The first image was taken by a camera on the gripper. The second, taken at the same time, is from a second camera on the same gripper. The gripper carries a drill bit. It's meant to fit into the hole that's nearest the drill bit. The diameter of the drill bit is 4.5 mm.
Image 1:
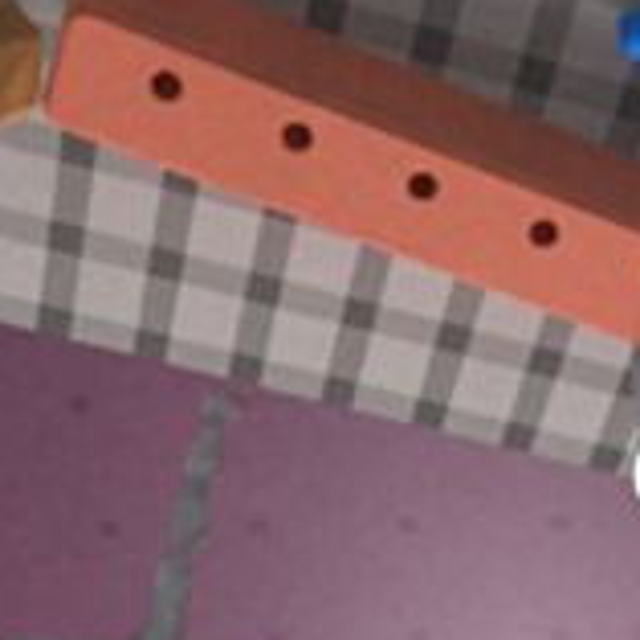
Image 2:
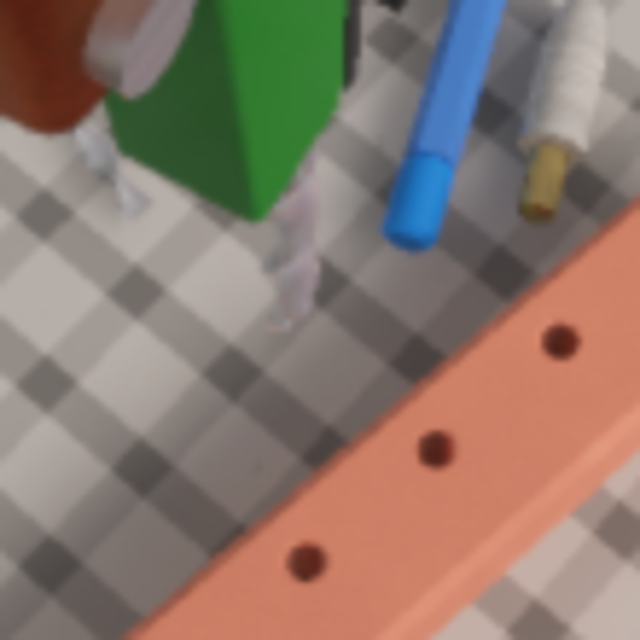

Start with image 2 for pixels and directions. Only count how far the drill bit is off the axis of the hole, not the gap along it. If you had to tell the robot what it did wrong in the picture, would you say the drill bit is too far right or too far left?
I'd say it's too far left.
